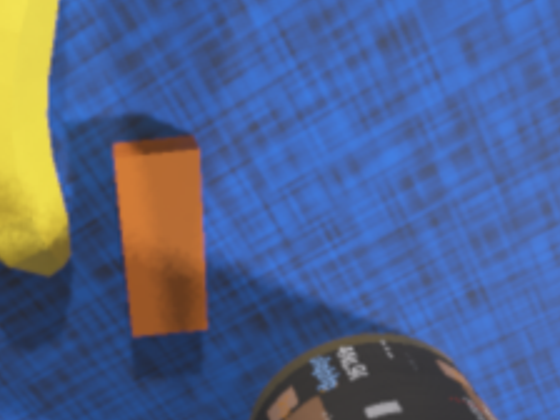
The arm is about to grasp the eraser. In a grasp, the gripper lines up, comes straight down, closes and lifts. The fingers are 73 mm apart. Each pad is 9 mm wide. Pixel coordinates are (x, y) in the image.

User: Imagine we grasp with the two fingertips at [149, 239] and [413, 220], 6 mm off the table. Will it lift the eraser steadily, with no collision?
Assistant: No
